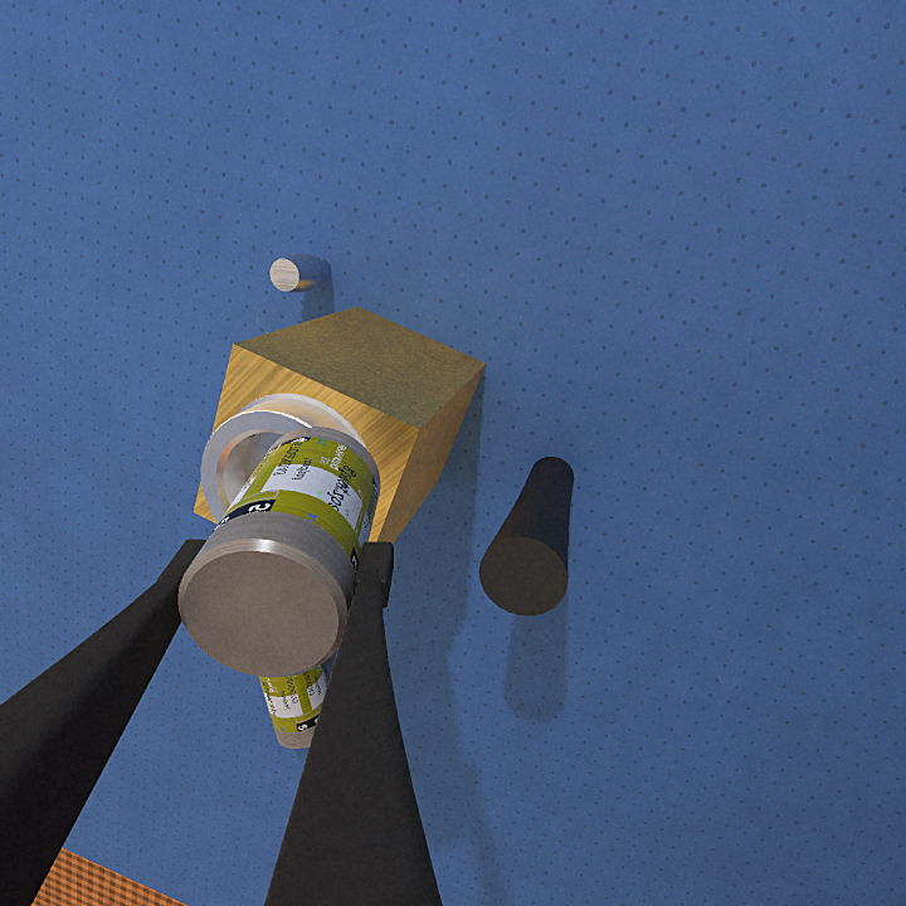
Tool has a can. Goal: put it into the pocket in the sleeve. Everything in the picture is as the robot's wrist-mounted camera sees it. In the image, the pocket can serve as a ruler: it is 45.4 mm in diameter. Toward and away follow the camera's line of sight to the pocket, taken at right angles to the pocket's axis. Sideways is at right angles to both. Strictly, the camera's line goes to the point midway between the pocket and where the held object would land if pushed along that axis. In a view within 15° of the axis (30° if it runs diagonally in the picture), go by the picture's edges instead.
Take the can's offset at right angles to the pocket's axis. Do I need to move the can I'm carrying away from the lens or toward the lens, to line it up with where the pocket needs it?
I need to move it away from the lens.
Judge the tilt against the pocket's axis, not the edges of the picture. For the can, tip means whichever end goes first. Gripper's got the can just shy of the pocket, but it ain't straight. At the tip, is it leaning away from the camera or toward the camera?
Away
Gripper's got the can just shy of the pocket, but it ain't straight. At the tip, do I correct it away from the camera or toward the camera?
Toward
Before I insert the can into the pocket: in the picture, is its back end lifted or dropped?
Dropped
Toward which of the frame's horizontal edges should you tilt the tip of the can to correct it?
Toward the bottom edge
